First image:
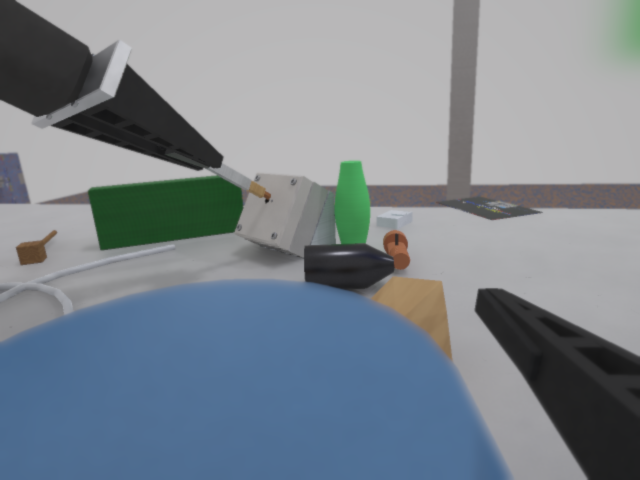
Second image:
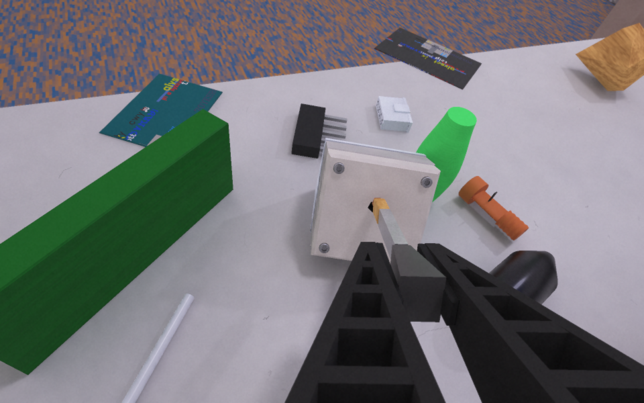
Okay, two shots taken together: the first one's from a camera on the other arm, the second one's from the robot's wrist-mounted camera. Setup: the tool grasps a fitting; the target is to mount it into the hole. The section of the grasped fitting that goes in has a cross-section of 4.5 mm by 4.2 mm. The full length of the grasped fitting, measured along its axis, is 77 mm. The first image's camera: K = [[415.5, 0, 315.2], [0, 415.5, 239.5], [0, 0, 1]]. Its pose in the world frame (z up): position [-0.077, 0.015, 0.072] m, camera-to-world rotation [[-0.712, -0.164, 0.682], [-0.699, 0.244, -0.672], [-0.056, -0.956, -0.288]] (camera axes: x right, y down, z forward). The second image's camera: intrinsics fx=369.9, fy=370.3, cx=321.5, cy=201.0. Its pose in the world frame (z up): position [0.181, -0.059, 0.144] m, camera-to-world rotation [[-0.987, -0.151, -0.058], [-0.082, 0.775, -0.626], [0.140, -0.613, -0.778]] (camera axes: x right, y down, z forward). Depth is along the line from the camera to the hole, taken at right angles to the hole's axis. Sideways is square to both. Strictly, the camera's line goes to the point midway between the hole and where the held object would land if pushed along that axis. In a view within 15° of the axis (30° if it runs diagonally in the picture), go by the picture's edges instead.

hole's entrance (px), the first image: (267, 200)
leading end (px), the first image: (269, 196)
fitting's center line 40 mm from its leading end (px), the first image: (224, 171)
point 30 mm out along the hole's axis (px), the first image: (234, 182)
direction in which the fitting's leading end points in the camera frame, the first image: [0.62, 0.32, 0.71]
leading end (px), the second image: (377, 201)
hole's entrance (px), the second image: (373, 206)
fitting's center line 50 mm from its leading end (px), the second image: (399, 251)
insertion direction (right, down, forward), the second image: [-0.01, -0.33, 0.94]
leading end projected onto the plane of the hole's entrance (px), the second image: (376, 201)
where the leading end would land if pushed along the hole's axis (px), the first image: (269, 196)

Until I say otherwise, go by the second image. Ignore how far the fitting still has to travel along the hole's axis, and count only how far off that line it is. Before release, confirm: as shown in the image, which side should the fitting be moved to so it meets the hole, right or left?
Left

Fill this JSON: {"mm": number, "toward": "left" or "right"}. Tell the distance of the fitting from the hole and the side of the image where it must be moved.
{"mm": 2, "toward": "left"}

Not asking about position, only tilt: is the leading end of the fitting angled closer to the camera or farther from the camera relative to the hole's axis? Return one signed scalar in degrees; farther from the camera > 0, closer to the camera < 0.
1

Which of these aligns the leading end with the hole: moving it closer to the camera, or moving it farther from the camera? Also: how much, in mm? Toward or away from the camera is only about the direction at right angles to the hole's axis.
farther, 2 mm

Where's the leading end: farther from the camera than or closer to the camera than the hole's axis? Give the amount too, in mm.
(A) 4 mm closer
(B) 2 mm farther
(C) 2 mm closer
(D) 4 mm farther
C

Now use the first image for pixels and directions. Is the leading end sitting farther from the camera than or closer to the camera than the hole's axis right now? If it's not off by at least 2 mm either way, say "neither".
neither
